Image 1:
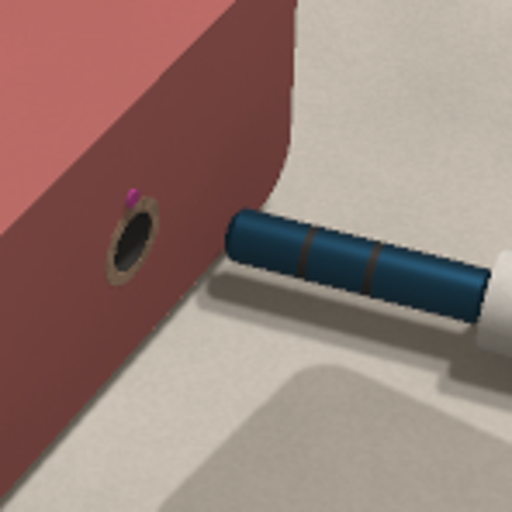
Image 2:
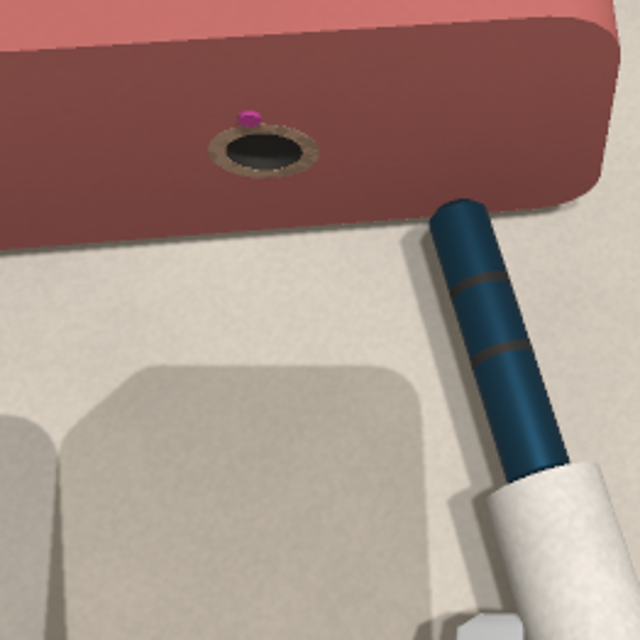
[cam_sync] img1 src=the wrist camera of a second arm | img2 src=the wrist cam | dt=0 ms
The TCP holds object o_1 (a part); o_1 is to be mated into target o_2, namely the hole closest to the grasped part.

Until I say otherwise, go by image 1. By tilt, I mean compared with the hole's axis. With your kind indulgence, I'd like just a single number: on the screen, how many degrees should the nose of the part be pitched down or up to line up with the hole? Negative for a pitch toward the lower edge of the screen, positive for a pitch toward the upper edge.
+9.0°
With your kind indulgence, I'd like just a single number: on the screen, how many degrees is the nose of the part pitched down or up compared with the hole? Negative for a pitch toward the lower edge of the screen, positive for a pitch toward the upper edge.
-9.0°
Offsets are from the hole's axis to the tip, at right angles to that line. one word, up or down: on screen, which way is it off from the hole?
up
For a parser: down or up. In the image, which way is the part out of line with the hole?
up
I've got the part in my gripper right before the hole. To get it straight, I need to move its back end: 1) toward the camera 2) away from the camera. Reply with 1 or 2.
1
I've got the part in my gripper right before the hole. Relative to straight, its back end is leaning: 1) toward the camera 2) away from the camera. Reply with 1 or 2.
2
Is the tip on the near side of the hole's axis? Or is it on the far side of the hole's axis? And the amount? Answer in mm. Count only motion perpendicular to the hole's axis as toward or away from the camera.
far side, 20.6 mm
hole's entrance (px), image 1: (132, 241)
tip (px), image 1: (230, 232)
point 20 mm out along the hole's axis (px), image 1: (298, 315)
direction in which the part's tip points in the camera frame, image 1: [-0.92, -0.27, 0.30]
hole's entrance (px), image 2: (264, 152)
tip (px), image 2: (455, 209)
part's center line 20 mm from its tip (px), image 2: (511, 386)
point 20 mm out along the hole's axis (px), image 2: (264, 355)
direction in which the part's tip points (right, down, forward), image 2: [-0.30, -0.88, 0.37]
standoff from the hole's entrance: 1.4 mm
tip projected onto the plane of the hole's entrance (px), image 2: (454, 197)
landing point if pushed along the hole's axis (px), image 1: (220, 228)
